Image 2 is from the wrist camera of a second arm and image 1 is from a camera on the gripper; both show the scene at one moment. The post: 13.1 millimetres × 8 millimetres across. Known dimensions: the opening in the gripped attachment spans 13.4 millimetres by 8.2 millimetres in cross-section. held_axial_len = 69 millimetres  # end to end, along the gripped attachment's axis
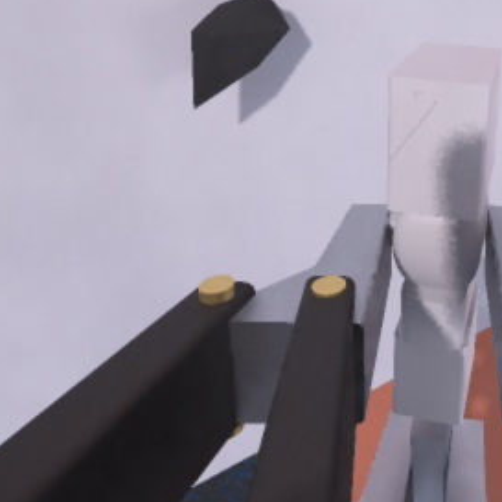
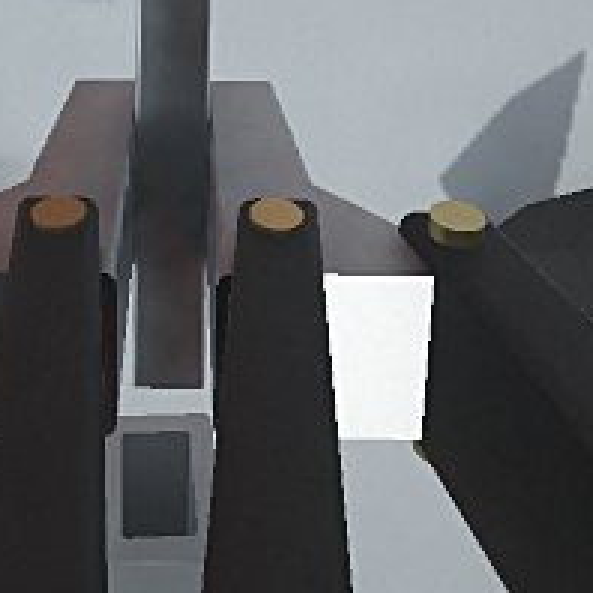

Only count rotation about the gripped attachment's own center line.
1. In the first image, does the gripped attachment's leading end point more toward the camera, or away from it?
away
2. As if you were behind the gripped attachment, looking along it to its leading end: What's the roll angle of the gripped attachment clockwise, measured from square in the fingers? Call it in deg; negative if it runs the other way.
10
